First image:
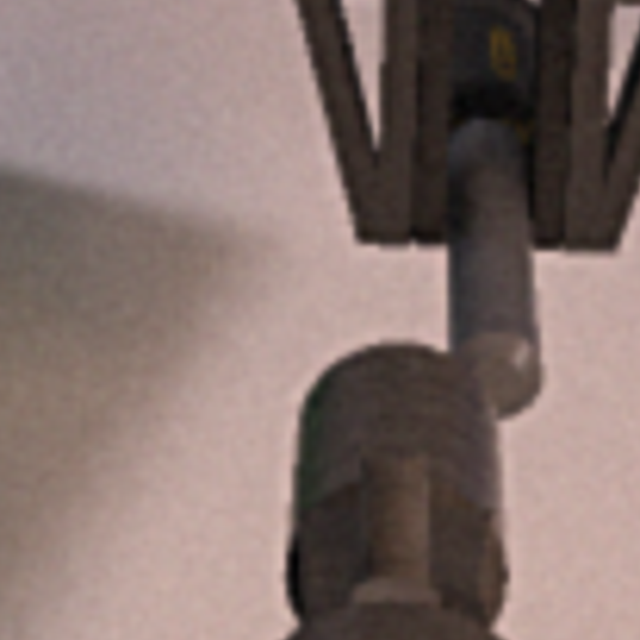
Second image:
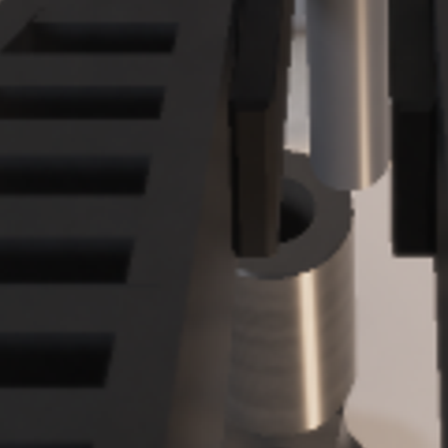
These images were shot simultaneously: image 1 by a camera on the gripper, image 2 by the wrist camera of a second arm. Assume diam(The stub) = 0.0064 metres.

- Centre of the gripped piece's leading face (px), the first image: [398, 435]
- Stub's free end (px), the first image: [496, 384]
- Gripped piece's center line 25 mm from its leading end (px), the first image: [395, 616]
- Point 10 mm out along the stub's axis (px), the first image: [499, 447]
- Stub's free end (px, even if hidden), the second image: [350, 170]
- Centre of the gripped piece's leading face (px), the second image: [274, 209]
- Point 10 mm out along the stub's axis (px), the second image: [351, 254]
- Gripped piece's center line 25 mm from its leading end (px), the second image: [283, 401]
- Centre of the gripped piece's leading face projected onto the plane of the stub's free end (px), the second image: [271, 159]
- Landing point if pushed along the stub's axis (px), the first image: [399, 397]

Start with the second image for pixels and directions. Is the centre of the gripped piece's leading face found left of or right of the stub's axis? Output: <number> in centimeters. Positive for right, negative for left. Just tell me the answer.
-0.6

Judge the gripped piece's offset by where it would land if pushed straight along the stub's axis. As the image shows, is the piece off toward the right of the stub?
No
